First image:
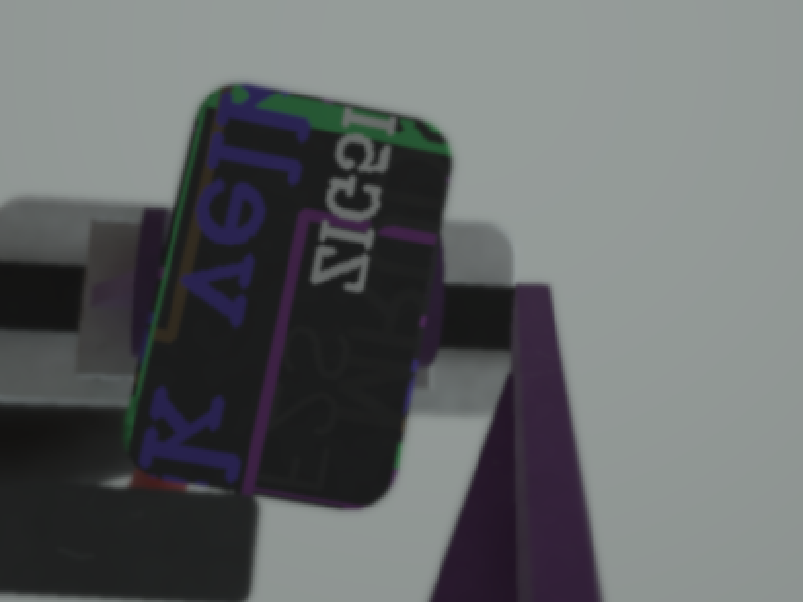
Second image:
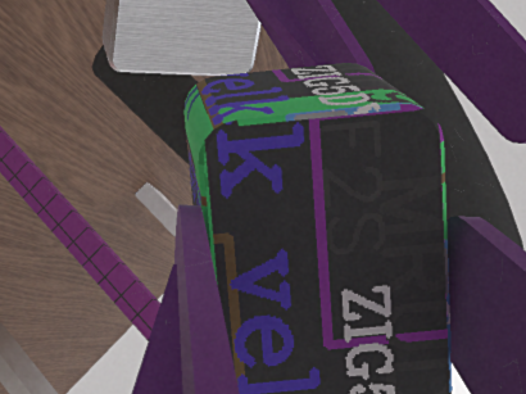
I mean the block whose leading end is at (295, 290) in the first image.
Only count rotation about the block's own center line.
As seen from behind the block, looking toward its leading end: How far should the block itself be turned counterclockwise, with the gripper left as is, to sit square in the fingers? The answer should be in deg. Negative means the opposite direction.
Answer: -8
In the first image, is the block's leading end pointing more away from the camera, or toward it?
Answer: toward
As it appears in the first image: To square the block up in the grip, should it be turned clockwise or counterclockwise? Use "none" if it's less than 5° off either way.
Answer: counterclockwise
